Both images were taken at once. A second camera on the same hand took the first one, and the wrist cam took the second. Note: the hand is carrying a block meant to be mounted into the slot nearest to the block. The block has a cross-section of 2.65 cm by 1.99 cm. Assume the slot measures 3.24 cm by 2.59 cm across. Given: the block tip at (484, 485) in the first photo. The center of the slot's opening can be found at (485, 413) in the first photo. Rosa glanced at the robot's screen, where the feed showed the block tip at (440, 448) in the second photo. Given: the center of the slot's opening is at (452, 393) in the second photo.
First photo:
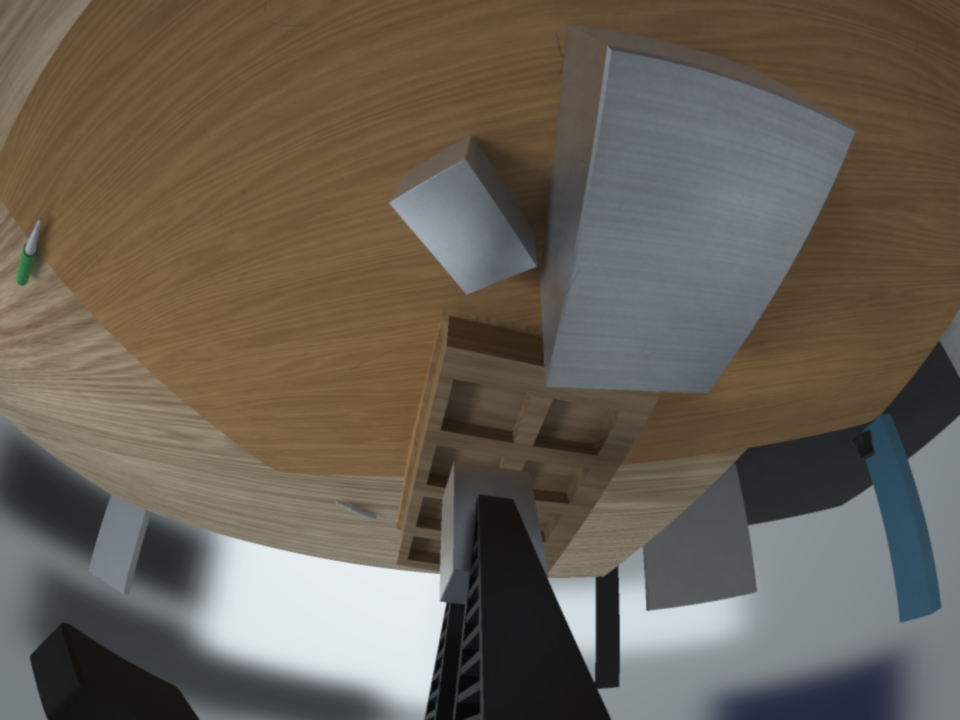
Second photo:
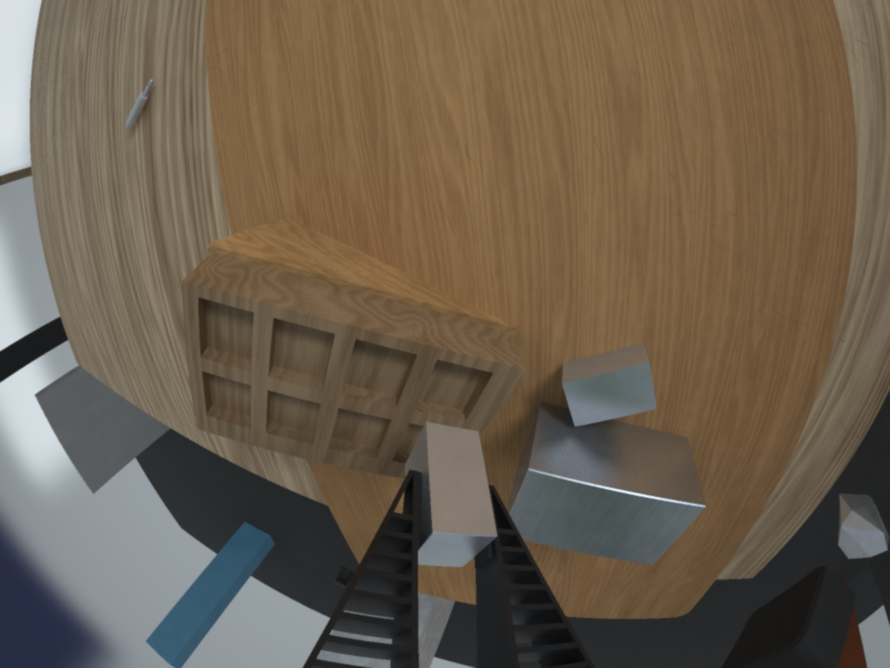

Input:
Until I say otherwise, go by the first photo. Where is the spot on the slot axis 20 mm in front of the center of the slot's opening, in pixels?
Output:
(488, 445)
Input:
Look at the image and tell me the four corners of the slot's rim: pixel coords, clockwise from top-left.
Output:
(453, 379), (533, 394), (514, 443), (440, 430)
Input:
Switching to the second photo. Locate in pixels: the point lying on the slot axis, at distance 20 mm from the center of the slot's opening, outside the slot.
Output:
(456, 426)
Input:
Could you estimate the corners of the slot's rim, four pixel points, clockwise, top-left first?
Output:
(437, 359), (493, 372), (465, 421), (413, 411)
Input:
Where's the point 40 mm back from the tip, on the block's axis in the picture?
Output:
(448, 545)
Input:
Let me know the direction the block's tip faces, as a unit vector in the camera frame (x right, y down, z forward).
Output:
[-0.07, -0.57, 0.82]
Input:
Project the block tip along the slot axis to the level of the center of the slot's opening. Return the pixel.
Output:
(435, 389)
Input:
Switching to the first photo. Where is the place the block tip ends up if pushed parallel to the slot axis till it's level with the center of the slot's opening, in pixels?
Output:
(481, 428)
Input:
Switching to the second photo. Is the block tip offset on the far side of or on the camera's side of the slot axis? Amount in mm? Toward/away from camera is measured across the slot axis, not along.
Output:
camera's side, 3 mm
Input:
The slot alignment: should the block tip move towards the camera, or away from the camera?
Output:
away
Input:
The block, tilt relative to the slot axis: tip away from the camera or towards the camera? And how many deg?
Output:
0°
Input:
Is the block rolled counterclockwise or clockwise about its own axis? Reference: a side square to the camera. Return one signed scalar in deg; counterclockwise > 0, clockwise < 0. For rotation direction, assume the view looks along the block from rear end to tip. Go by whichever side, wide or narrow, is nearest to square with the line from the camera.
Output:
-23
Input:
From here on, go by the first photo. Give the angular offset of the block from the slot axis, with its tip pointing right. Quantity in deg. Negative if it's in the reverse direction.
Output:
0
